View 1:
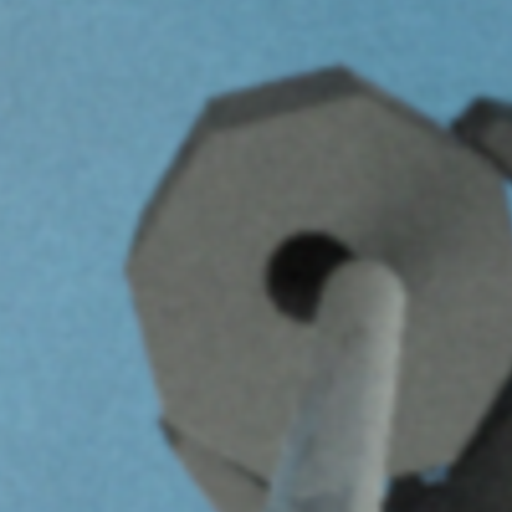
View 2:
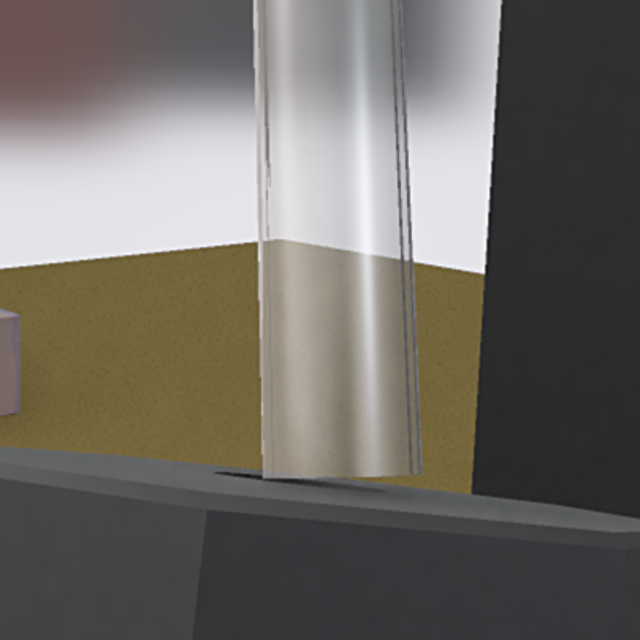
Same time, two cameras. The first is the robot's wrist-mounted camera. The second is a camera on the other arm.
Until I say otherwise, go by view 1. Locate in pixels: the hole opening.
[312, 277]
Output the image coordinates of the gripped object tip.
[363, 299]
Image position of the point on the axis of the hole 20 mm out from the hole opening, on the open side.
[319, 306]
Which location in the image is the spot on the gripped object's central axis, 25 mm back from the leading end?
[352, 358]
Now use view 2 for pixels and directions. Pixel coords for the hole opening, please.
[300, 481]
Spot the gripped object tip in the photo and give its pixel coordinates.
[342, 476]
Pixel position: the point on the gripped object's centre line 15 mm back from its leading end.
[334, 217]
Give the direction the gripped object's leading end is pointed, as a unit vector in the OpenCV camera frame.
[0.02, 0.98, -0.17]
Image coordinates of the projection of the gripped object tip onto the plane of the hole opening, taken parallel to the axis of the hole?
[341, 489]
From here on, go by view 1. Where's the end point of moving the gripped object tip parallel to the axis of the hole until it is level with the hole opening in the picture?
[363, 298]
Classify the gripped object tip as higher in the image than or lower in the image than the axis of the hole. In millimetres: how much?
2.4 mm lower
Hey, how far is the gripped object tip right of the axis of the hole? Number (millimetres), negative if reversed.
+5.7
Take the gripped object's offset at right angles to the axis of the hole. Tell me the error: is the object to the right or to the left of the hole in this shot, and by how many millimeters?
To the right, 5.7 millimeters
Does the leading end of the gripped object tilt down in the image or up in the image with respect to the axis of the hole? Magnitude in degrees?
5° up
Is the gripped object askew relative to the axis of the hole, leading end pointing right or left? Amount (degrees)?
6° right
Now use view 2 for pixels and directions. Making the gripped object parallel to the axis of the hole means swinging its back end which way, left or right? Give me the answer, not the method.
right
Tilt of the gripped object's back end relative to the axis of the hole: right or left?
left
